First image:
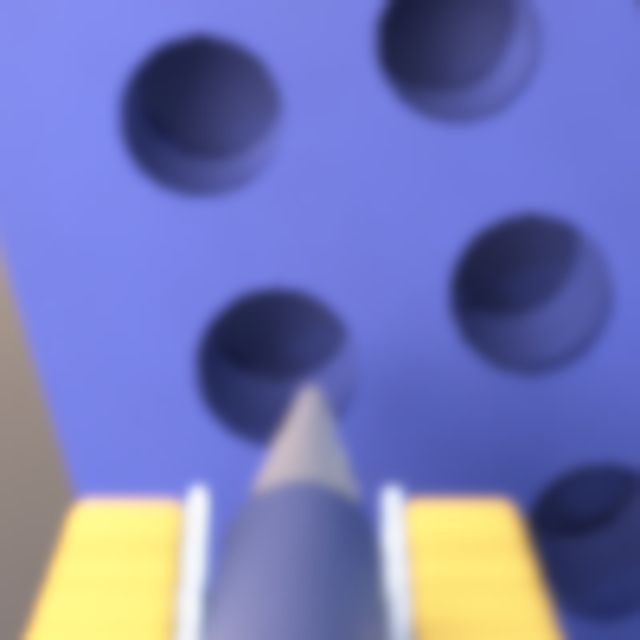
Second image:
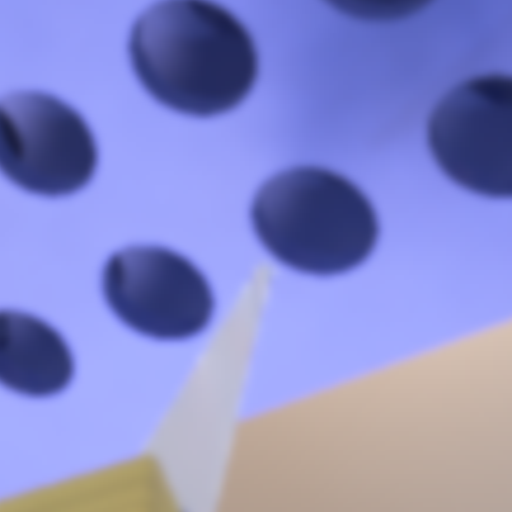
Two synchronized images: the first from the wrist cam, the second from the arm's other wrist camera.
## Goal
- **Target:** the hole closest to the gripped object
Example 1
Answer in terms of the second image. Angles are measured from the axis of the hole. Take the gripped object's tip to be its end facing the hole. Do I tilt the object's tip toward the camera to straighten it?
No.
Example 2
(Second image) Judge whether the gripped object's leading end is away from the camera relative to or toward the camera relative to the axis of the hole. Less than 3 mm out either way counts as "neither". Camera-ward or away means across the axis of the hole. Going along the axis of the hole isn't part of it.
neither
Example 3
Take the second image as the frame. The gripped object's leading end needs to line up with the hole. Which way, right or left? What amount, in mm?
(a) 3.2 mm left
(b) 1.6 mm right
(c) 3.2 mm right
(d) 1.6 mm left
c
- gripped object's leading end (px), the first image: (313, 397)
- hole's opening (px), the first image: (276, 367)
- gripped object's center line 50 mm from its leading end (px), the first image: (297, 618)
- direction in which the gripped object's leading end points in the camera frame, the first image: [0.03, -0.04, 1.00]
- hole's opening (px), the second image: (313, 222)
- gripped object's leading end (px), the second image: (265, 269)
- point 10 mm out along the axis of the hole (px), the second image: (295, 270)
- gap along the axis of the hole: 14.2 mm
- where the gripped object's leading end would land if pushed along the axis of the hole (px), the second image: (293, 200)
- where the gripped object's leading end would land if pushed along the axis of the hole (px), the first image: (312, 352)
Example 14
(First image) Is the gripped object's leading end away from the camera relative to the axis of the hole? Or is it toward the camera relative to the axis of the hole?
toward
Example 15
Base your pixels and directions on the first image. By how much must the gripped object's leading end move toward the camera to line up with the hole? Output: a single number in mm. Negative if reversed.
-1.6
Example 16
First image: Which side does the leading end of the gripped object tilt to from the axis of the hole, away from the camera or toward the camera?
away
